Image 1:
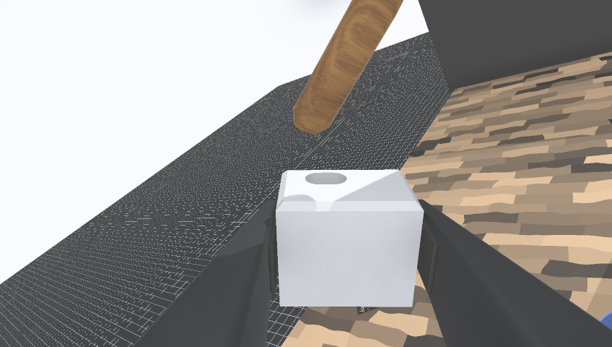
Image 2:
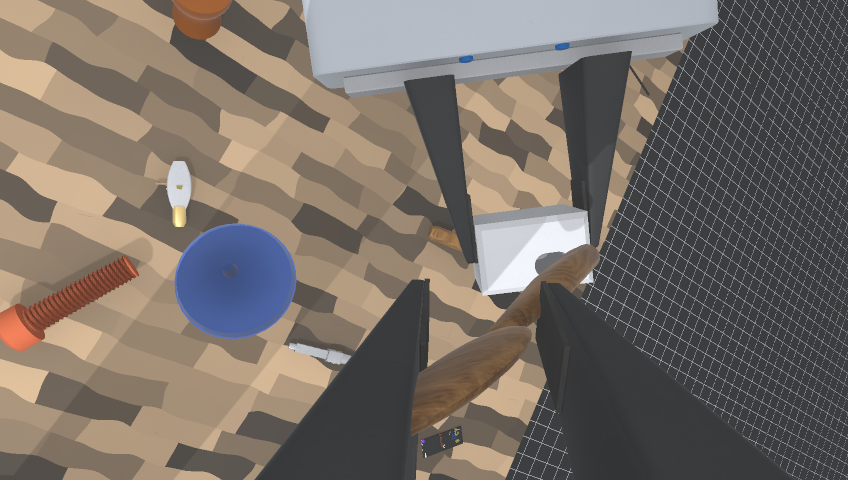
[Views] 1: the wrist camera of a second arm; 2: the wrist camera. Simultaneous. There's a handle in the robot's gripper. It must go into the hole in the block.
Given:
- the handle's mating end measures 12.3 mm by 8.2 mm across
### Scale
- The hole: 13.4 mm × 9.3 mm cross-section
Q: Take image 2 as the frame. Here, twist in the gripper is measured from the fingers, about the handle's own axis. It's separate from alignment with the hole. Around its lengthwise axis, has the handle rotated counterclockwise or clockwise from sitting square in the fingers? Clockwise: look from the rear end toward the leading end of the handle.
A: Counterclockwise
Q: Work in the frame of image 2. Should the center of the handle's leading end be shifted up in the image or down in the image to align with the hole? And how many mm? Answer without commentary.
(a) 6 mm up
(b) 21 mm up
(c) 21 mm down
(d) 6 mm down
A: d
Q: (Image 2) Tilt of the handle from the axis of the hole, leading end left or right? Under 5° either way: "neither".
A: Right
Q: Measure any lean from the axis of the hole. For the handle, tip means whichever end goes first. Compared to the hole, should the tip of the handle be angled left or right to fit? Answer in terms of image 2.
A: Left.
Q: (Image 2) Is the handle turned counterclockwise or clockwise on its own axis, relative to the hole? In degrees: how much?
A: 24° counterclockwise
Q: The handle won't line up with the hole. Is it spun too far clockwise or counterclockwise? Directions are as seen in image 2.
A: It's spun 24° too far counterclockwise.
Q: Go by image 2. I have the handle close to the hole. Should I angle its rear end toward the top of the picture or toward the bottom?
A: Top
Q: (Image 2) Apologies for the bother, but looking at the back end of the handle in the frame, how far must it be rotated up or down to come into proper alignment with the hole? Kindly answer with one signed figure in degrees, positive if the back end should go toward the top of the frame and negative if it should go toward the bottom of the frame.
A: +4°
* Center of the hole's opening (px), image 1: (325, 178)
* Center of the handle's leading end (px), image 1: (304, 129)
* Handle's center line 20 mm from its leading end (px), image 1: (340, 67)
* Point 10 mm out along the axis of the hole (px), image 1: (326, 148)
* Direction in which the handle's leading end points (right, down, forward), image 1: [-0.48, 0.81, 0.34]
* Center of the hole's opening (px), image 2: (553, 264)
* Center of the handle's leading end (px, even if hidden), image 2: (584, 256)
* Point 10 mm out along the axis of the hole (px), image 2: (559, 270)
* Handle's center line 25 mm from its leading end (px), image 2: (564, 274)
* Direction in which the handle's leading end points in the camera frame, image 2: [0.49, -0.17, 0.85]
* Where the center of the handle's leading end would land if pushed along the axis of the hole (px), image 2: (569, 247)
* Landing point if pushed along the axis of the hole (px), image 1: (305, 185)
